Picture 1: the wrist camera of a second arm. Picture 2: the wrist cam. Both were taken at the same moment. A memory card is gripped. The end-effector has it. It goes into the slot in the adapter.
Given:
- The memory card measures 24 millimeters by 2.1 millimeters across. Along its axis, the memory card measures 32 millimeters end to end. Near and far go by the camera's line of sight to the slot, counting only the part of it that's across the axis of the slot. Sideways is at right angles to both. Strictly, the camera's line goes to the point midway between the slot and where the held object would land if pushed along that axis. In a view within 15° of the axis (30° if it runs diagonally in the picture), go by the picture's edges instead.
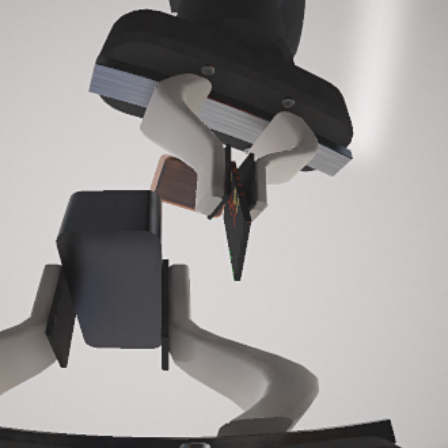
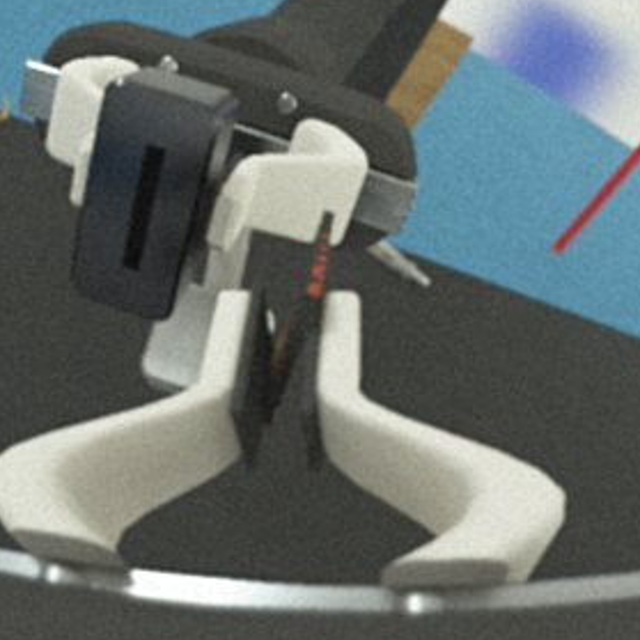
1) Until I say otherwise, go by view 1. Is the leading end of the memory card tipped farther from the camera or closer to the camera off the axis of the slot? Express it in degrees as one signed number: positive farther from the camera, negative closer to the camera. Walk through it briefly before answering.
Leading end at [242, 253]
20 mm back along its center line: [233, 210]
If it were straight, that would be at [233, 210]
The difference has a component of 0.3 px farther from the camera
At about 2.43 px/mm, that's 0.3 / 2.43 = 0.1 mm
Its rear end leans asin(0.1 / 20) = 0° that way
So: 0
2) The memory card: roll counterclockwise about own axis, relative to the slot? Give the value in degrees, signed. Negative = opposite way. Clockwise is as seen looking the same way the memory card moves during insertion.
-1
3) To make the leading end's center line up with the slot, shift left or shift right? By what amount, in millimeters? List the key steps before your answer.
Leading end at [242, 253], slot at [125, 256]
Gap along the axis ≈ 1.5 mm
Pushed straight in, it lands at [243, 256]
Its miss has a component of 118.1 px right
Scale that way ≈ 3.57 px/mm
Offset = 118.1 / 3.57 = 33.1 mm
So: Left, 33.1 mm
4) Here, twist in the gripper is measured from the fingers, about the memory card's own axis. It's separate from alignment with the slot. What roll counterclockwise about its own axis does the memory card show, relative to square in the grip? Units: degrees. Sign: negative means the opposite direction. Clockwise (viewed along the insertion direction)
-20
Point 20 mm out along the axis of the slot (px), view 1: [130, 212]
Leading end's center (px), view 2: [308, 268]
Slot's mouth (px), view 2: [141, 210]
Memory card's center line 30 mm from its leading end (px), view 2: [288, 356]
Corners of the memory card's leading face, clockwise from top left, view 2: [324, 208], [335, 212], [294, 324], [284, 320]
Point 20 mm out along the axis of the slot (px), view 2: [101, 253]
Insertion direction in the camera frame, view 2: [0.00, -0.44, 0.90]
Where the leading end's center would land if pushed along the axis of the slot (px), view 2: [309, 265]
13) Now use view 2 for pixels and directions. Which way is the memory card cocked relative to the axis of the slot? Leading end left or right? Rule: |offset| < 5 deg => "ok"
ok
